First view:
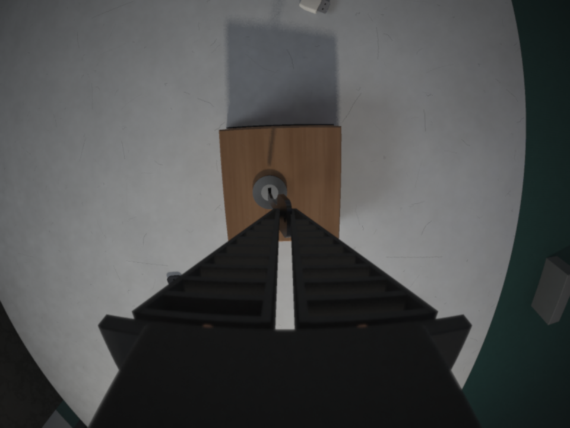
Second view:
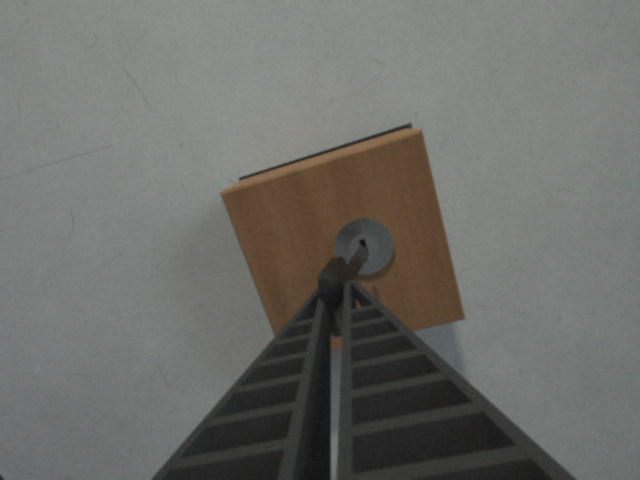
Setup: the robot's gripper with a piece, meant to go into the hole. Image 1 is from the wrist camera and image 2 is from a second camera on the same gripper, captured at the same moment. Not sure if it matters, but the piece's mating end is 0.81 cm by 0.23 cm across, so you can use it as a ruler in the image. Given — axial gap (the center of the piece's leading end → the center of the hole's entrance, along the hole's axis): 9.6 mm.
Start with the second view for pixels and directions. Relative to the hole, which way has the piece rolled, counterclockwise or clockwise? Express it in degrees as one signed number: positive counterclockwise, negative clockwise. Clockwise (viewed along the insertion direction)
-2

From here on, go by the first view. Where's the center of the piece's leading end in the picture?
(269, 196)

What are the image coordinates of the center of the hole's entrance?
(269, 192)

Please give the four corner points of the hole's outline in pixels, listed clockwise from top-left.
(267, 187), (271, 187), (271, 197), (268, 197)

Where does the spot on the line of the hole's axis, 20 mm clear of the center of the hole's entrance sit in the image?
(268, 199)

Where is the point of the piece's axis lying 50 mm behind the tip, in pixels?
(286, 218)

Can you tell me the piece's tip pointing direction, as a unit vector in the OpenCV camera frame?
[-0.27, -0.32, 0.91]

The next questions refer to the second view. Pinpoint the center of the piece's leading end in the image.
(364, 252)

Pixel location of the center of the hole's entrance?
(364, 247)

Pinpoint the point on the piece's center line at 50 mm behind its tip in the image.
(335, 302)

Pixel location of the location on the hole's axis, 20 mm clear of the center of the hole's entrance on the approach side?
(366, 261)

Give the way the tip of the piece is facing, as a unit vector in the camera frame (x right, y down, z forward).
[0.31, -0.32, 0.90]

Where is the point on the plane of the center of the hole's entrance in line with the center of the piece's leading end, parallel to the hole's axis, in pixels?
(363, 246)

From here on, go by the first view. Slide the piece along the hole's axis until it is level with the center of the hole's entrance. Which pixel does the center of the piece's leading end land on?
(269, 193)

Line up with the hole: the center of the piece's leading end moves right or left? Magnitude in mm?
0.0 mm
